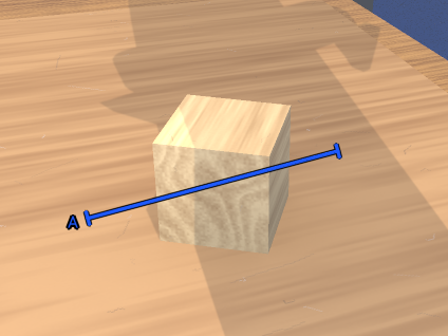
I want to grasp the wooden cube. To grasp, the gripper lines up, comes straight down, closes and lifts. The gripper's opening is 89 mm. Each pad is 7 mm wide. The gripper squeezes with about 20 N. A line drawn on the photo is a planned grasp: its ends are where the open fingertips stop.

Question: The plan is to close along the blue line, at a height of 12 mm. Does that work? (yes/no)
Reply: yes
